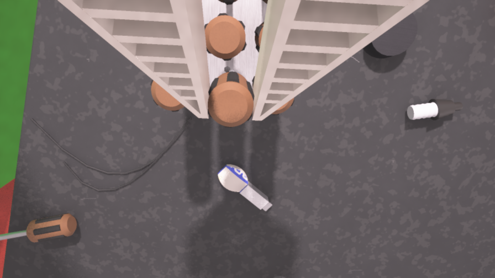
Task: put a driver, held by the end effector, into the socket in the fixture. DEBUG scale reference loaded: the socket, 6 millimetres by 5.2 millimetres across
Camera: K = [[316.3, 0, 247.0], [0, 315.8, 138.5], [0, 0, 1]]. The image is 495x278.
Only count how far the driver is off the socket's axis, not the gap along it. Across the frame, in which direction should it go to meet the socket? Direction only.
left
